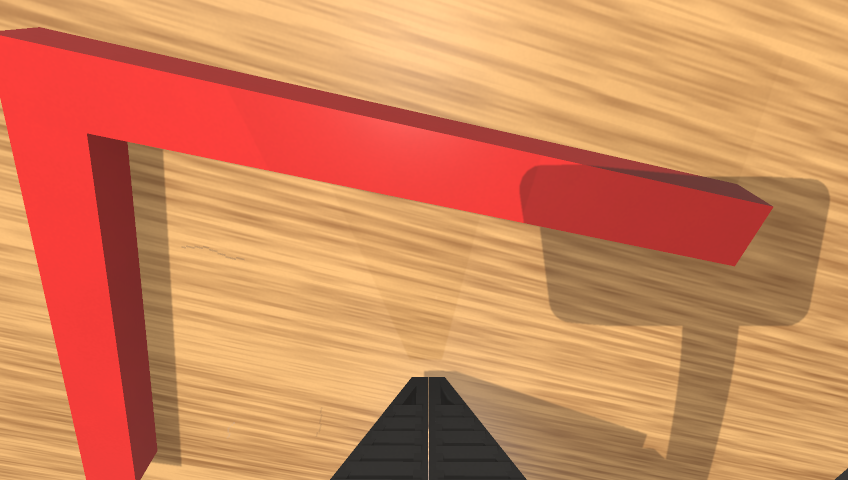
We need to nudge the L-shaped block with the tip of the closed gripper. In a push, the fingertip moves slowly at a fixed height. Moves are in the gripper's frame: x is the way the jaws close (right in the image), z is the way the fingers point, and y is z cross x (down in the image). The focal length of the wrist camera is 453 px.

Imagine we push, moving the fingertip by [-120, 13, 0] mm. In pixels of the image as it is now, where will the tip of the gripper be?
[60, 418]

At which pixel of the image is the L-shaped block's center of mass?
[259, 238]

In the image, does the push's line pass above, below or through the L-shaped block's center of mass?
Below it

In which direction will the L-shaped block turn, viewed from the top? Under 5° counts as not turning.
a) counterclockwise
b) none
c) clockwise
c
